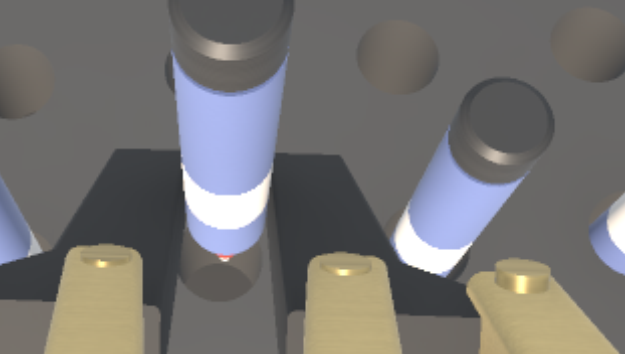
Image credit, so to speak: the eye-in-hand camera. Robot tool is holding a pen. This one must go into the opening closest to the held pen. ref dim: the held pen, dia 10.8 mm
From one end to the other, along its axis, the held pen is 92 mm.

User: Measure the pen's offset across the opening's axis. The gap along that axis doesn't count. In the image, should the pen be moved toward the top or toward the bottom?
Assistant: Top
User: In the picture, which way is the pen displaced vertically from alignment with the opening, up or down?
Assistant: Down
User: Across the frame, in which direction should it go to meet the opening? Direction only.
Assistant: left
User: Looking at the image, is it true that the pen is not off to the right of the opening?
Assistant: No
